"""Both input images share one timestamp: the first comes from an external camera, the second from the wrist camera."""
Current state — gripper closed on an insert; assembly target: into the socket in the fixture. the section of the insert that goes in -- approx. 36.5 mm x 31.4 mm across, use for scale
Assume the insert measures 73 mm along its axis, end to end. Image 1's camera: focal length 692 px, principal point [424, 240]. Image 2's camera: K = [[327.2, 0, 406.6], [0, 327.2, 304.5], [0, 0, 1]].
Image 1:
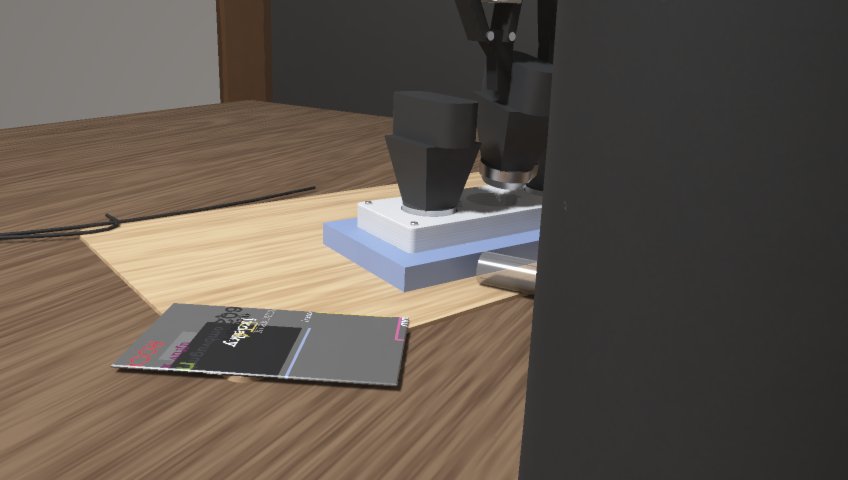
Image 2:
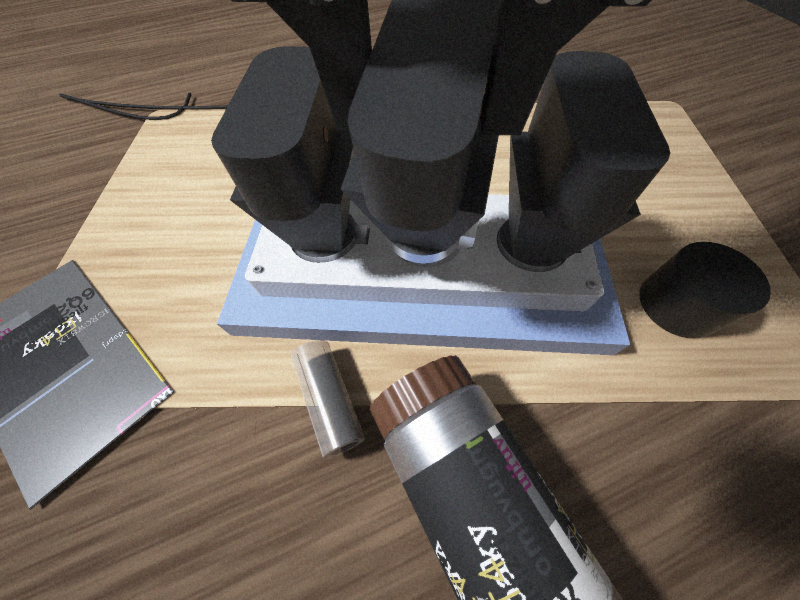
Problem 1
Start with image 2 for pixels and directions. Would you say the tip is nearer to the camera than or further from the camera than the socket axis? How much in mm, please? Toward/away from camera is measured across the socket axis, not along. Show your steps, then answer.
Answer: Image 2: tip at [422, 235], socket at [427, 238]
Image 1: tip at [502, 182], socket at [492, 199]
Let g be the gap along the axis, d the offset away from image 2's camera, and s the offset to the right in image 2
s ≈ -1.9 mm
In image 2 it looks 1.1 mm out along the axis: 0.64 g + 0.77 d + 0.01 s = 1.1
In image 1 it looks 10.9 mm out along the axis: 0.97 g + 0.19 d + 0.16 s = 10.9
Solving: g = 13.5 mm, d = -9.7 mm
=> nearer, 9.7 mm
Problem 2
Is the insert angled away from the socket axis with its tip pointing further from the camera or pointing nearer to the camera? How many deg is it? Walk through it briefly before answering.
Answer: If it were straight, the insert would be seen about 40° from end-on
It's seen about 31° from end-on
Its back end leans 40 - 31 = 9° nearer to the camera, so its tip points further from the camera
=> further, 9°
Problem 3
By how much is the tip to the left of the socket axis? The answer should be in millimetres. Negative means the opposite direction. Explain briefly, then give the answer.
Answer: Tip at [422, 235], socket at [427, 238]
Gap along the axis ≈ 13.4 mm
Pushed straight in, it lands at [422, 254]
Its miss has a component of 4.1 px to the left
Scale that way ≈ 2.15 px/mm
Offset = 4.1 / 2.15 = 1.9 mm
=> 1.9
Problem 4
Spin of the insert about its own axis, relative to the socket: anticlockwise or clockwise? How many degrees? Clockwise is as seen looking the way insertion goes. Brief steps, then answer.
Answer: Across its tip, its midline runs from [390, 229] to [456, 241]
Matched to the socket, that would run from [389, 234] to [456, 236]
So it's rolled about 10° clockwise
=> clockwise, 10°
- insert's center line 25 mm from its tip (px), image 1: [510, 142]
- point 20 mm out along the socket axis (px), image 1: [495, 167]
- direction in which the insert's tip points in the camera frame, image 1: [-0.13, 0.90, 0.42]
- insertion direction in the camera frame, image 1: [-0.04, 0.95, 0.31]
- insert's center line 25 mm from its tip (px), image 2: [424, 197]
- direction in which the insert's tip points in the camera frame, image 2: [0.02, 0.33, 0.94]
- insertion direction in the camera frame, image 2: [0.01, 0.47, 0.88]
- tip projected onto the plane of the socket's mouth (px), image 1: [500, 203]
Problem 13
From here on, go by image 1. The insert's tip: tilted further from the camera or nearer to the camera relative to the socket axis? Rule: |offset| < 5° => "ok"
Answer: further
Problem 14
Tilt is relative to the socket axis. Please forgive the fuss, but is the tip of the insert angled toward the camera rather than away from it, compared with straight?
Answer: No
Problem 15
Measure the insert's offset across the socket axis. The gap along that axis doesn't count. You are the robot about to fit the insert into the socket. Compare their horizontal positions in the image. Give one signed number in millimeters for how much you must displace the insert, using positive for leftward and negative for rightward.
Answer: +5.0 mm
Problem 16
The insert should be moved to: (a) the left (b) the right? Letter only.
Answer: a
